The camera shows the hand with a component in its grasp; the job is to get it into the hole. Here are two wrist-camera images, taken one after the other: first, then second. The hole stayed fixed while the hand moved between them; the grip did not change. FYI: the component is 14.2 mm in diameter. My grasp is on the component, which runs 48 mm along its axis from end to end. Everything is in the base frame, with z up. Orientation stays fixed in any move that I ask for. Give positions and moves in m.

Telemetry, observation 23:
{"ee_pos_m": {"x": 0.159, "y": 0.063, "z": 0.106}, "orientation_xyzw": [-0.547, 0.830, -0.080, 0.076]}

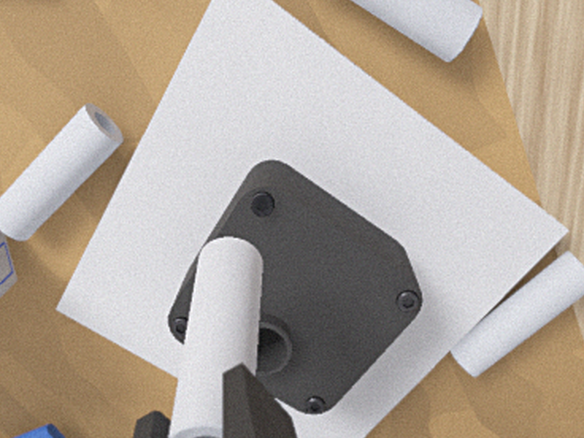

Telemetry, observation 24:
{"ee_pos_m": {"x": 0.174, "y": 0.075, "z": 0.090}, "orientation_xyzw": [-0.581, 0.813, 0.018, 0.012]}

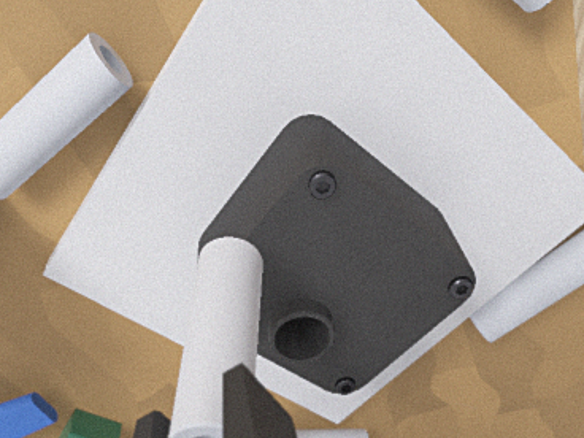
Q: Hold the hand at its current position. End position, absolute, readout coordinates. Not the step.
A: {"x": 0.174, "y": 0.075, "z": 0.090}
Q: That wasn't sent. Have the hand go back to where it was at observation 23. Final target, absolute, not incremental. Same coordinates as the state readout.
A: {"x": 0.159, "y": 0.063, "z": 0.106}
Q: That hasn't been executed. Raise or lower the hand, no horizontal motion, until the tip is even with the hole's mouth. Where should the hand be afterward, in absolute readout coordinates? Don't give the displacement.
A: {"x": 0.174, "y": 0.075, "z": 0.083}
